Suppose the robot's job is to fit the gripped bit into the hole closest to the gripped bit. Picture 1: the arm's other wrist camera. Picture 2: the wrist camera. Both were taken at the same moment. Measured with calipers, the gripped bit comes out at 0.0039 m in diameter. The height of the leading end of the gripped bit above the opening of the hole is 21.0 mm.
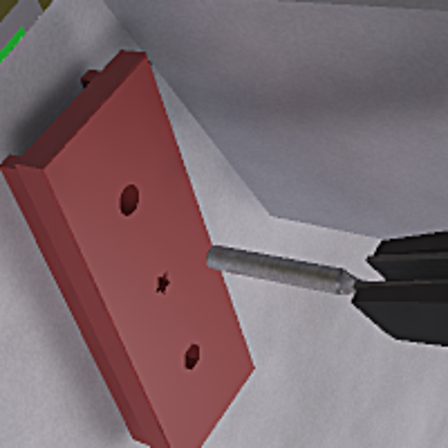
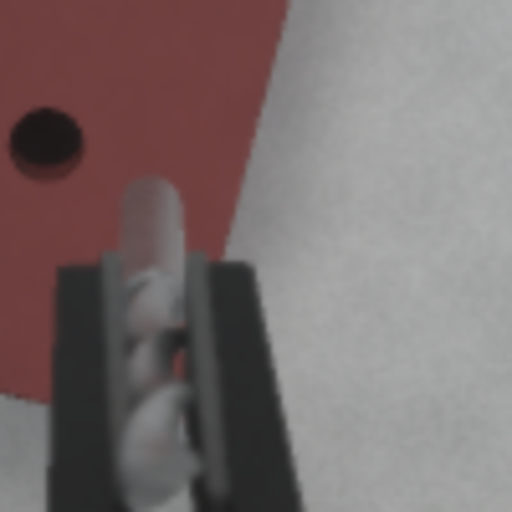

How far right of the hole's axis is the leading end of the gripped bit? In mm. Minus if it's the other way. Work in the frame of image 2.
7

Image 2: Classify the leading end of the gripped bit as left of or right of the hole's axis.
Right

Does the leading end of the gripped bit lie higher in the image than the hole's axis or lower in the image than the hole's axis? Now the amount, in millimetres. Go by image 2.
0 mm

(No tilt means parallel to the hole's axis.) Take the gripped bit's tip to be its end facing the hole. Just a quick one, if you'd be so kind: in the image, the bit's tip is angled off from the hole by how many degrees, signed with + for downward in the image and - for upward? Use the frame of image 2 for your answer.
-1.7°

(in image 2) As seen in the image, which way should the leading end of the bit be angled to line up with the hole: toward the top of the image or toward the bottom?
bottom
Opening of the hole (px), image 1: [129, 200]
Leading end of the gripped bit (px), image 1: [211, 256]
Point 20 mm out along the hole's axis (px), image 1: [224, 220]
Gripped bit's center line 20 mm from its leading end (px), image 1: [322, 278]
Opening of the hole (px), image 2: [46, 145]
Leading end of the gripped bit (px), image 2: [150, 204]
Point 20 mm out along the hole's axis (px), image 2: [46, 203]
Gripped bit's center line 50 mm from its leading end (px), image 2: [161, 464]
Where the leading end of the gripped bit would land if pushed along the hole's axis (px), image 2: [139, 143]
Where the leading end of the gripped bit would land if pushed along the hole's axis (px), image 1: [111, 232]

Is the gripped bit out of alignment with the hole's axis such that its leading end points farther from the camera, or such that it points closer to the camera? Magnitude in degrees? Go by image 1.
Farther, 0.8°

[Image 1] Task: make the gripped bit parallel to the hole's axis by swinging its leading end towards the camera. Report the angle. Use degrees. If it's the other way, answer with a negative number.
0.8

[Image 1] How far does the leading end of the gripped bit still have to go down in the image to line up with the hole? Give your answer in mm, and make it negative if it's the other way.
-6

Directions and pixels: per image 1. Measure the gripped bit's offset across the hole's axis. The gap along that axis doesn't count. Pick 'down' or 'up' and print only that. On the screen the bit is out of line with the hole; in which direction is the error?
down
